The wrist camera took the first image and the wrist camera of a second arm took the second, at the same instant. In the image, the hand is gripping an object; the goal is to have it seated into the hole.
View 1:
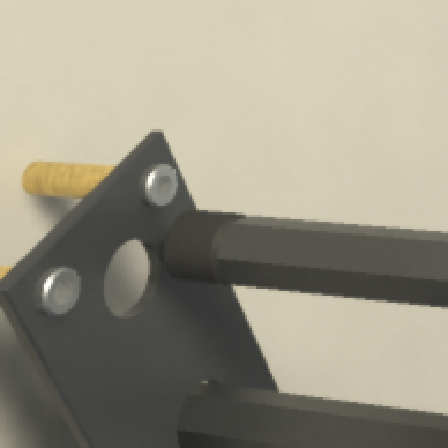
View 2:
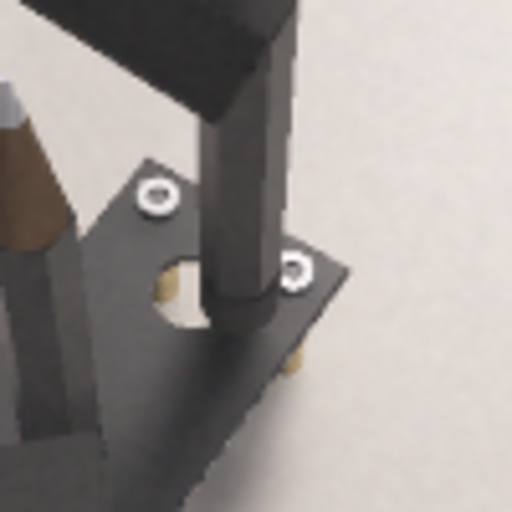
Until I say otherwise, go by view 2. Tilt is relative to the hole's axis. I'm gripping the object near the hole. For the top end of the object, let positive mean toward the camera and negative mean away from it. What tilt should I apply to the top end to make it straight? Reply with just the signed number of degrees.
-2
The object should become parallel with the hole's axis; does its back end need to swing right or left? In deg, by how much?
0 degrees
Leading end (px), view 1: (181, 244)
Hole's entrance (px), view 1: (133, 277)
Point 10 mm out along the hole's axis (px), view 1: (190, 283)
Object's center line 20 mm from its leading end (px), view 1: (301, 255)
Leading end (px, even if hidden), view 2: (239, 302)
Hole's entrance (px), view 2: (192, 290)
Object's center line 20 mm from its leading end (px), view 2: (241, 222)
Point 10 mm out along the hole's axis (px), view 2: (192, 249)
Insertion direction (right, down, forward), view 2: [0.04, 0.53, 0.85]
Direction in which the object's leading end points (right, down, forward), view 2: [0.04, 0.50, 0.87]
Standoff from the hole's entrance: 3.3 mm
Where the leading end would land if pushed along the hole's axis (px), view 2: (238, 315)
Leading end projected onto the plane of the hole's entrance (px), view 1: (163, 242)
